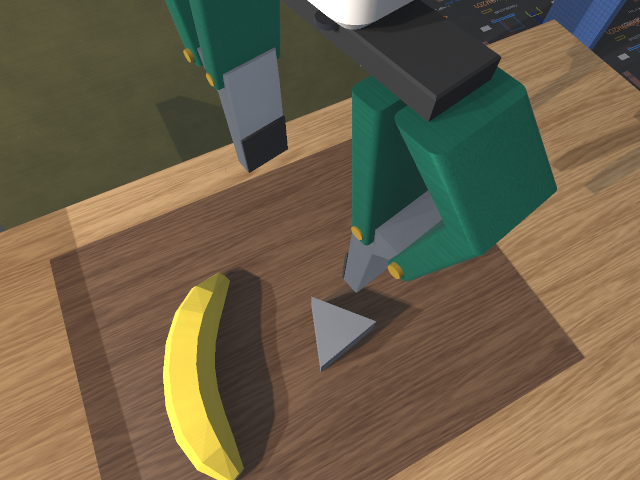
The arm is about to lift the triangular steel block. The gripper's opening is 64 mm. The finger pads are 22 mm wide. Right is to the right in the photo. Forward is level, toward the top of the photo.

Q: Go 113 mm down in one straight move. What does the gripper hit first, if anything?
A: The triangular steel block
